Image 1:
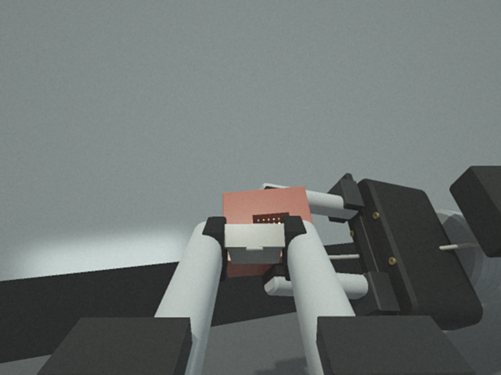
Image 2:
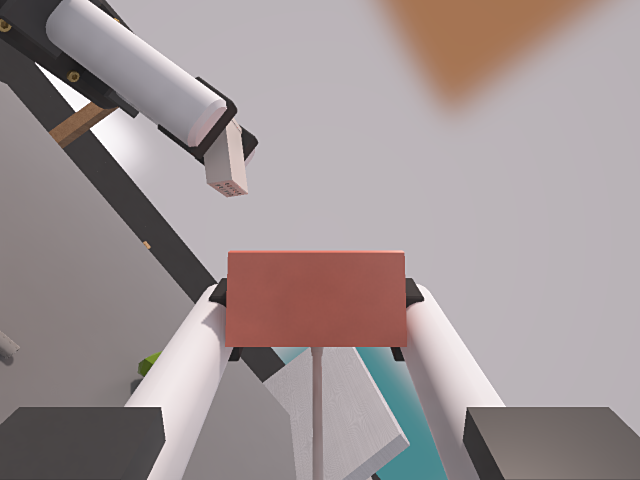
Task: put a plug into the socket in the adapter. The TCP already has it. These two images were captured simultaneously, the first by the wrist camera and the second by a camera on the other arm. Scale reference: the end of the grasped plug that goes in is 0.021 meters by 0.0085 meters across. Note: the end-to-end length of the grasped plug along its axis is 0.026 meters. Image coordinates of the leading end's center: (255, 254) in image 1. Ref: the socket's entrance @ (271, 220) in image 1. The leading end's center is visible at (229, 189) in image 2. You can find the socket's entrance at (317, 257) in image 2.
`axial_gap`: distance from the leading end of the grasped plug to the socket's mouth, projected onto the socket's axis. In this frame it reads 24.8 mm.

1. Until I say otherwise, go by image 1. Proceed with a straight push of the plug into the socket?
No. Swing the plug's tail end 8° to the far side, pivoting on its leading end. Roll it 4° counterclockwise, as seen from its tail end. Shift the plug 0.0087 m right and 0.0319 m to the far side. Then push it straight in.
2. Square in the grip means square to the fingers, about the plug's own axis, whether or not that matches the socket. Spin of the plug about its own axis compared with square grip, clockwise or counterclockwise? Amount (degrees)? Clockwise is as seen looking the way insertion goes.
0°
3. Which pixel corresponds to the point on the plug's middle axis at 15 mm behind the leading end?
(254, 244)
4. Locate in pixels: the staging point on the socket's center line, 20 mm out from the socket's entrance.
(271, 201)
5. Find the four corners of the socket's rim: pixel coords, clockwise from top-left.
(252, 215), (288, 212), (291, 225), (253, 228)
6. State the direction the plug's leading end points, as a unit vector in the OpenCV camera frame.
[0.02, 0.47, 0.88]
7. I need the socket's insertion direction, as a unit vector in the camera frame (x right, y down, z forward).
[0.05, 0.59, 0.81]
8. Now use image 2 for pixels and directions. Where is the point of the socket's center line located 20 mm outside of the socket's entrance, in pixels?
(317, 195)
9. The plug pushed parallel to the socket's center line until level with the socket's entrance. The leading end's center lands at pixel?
(227, 259)
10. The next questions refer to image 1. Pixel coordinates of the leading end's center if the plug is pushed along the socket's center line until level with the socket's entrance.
(256, 274)
